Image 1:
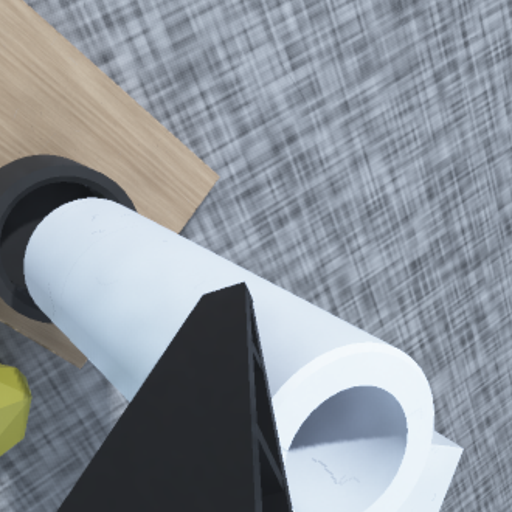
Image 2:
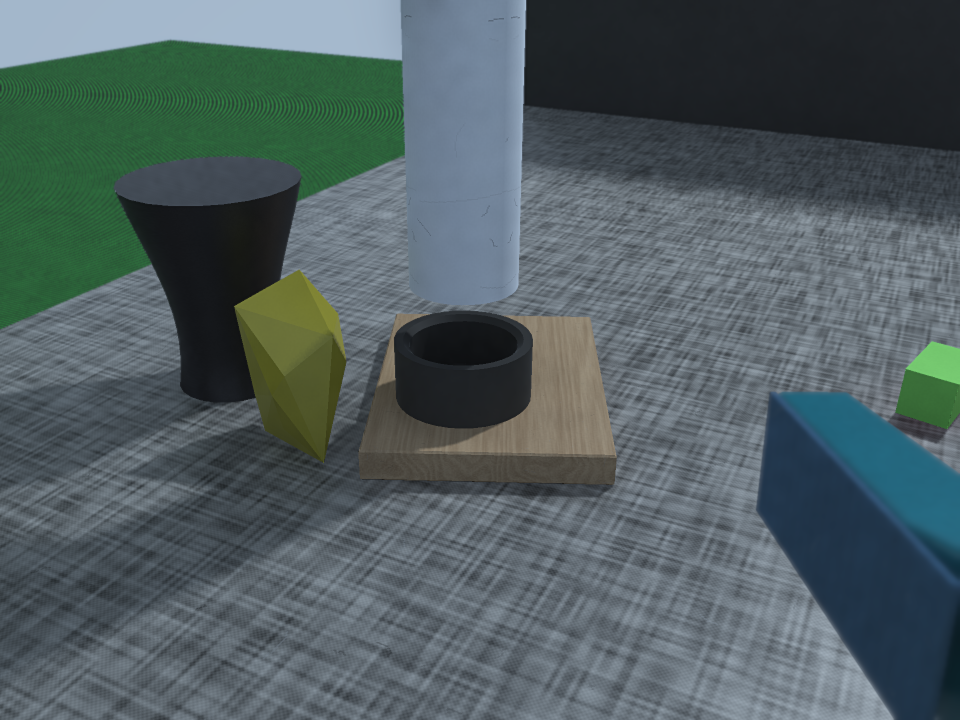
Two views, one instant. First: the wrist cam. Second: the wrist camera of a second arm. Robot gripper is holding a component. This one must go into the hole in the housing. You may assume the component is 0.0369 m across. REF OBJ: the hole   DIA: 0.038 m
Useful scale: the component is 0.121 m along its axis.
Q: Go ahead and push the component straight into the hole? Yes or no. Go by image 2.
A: Yes. It's lined up and straight, so slide it straight in.
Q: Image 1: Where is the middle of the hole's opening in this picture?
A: x=66, y=246
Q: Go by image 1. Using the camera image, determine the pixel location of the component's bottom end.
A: x=91, y=264
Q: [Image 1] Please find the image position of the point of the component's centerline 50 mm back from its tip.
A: x=163, y=318
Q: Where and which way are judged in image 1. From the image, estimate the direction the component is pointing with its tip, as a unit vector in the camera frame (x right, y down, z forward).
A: [-0.51, -0.31, 0.80]
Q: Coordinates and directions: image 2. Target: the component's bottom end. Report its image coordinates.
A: x=463, y=283
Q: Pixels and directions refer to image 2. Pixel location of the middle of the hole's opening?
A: x=463, y=338
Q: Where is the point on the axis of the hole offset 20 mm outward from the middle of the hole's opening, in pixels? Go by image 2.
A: x=463, y=284
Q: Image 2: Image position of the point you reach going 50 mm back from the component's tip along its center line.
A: x=463, y=135
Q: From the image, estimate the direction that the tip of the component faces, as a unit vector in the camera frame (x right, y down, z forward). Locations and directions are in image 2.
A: [-0.01, 0.89, 0.45]
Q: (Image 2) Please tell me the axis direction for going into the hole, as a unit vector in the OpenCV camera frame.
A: [-0.01, 0.89, 0.45]
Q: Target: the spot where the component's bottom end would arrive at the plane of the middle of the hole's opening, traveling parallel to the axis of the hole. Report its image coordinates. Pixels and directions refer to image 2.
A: x=463, y=338
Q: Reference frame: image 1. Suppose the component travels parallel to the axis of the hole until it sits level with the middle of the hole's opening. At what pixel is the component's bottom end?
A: x=68, y=247
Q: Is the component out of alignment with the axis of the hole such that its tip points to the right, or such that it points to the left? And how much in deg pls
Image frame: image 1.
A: 0°
